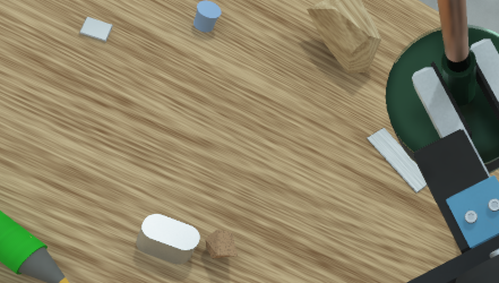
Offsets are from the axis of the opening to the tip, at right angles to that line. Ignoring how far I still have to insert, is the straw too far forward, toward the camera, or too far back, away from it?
It's too far forward.
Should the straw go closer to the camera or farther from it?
Farther
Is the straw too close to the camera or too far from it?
Too close
